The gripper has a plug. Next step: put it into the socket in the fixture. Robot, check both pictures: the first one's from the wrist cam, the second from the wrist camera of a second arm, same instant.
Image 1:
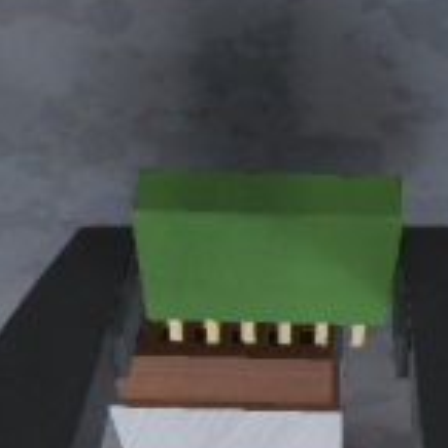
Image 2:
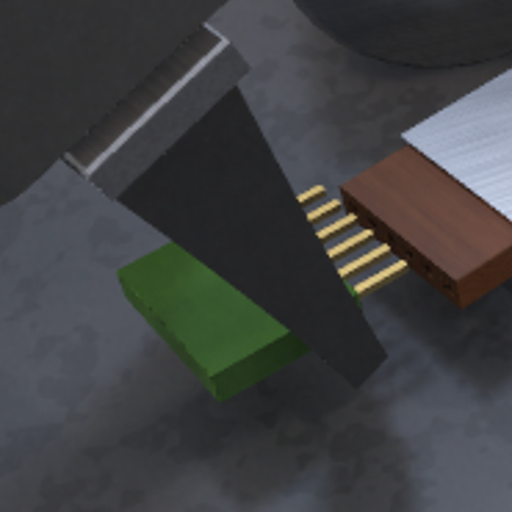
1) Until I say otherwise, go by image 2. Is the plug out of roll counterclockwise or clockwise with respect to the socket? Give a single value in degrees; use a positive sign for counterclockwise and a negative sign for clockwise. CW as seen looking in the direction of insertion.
2

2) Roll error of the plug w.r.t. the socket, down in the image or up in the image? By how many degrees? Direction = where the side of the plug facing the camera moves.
Up, 2 degrees

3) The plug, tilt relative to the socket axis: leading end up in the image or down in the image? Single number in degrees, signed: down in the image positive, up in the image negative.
3

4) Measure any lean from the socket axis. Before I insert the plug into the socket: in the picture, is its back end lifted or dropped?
Lifted

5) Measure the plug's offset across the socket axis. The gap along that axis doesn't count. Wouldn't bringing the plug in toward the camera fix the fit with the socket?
Yes

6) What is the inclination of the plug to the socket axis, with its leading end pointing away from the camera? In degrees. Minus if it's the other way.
-1

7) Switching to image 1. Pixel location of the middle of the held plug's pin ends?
x=267, y=337

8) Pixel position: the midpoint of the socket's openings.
x=221, y=334

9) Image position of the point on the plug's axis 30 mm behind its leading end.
x=268, y=224

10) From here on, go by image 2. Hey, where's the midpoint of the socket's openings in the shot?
x=399, y=246

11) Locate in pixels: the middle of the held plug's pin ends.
x=363, y=226

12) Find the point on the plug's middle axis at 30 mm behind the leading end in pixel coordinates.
x=204, y=314

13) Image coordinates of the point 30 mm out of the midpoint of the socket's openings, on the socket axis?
x=246, y=343

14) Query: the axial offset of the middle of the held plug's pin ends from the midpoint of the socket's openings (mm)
2.0 mm

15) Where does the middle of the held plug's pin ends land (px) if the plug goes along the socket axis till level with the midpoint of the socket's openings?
x=373, y=220

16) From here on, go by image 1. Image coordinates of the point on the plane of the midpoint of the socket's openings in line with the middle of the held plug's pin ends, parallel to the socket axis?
x=267, y=344

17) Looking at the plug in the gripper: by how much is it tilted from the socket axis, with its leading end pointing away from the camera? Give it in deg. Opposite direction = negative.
1

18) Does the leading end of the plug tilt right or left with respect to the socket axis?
Left
